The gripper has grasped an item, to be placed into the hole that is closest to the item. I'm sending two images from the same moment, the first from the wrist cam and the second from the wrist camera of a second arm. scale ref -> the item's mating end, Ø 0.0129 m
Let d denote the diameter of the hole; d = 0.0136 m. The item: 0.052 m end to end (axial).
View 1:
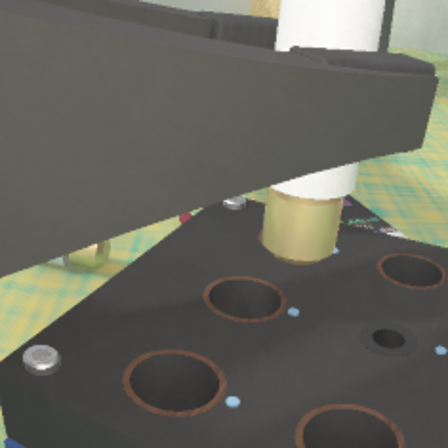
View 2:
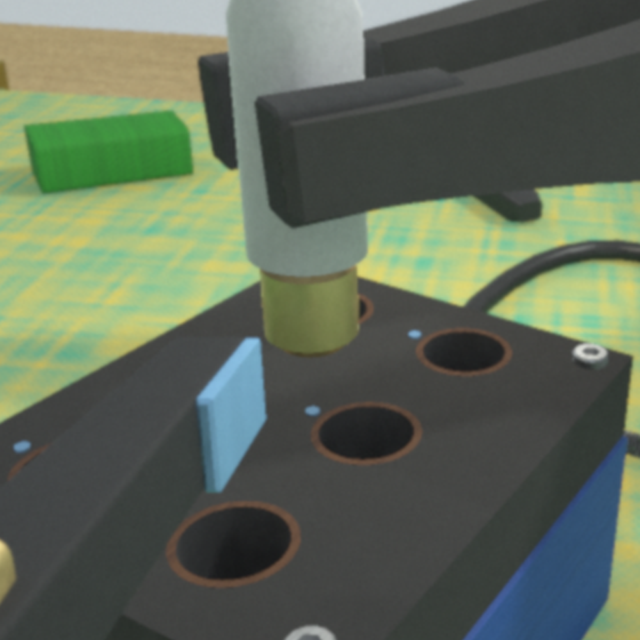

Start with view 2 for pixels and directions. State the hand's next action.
Move the item 7.0 mm to the right and 4.8 mm toward the viewer. Then push it straight in.
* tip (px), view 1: (297,252)
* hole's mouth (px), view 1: (245,298)
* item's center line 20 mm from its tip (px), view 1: (312,145)
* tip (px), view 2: (312,341)
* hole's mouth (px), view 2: (366,432)
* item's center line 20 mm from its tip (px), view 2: (305,208)
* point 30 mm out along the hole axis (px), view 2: (361,239)
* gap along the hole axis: 12.5 mm
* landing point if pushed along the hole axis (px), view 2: (316,416)
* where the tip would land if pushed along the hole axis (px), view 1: (288,310)
